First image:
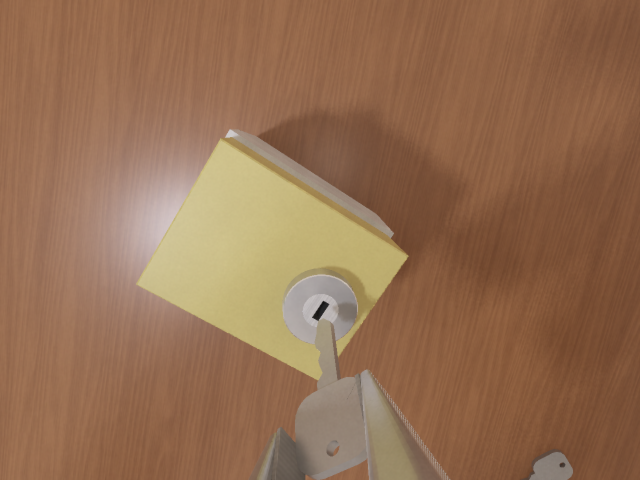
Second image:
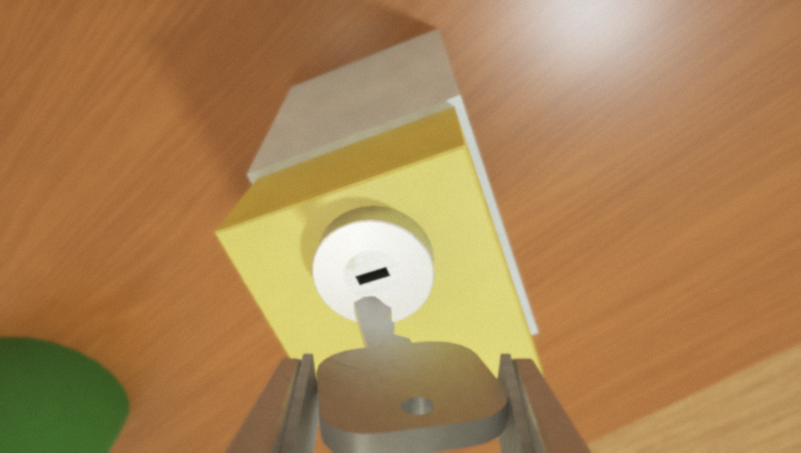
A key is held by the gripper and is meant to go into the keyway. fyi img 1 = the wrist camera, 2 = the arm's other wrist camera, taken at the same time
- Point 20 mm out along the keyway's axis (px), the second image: (363, 332)
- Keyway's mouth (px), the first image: (320, 310)
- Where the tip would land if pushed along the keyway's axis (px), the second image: (373, 276)
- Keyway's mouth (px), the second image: (372, 276)
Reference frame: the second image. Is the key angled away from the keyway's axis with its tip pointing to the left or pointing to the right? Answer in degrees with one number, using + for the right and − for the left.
-10
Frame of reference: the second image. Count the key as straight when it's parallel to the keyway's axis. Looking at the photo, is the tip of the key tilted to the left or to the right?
To the left.
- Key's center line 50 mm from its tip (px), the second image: (426, 437)
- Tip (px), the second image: (369, 301)
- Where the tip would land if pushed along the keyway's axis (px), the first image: (320, 310)
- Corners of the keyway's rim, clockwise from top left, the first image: (323, 300), (329, 304), (318, 321), (311, 317)
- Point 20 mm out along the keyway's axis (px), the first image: (326, 335)
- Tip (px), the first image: (322, 321)
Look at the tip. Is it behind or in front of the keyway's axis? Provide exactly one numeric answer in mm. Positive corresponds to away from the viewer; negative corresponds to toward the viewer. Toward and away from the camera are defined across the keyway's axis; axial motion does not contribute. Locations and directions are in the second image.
0.2
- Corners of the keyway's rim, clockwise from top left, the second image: (354, 275), (386, 266), (391, 276), (359, 285)
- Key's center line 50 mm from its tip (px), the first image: (338, 466)
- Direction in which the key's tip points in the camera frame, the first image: [-0.07, -0.57, 0.82]
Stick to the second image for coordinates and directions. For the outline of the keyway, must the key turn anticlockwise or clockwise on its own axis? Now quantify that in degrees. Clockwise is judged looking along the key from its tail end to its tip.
Anticlockwise, 20°
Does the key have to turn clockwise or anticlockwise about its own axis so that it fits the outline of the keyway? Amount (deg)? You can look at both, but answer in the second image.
Anticlockwise, 20°
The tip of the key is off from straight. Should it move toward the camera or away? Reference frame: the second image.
toward
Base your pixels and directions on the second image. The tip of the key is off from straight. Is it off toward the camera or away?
away
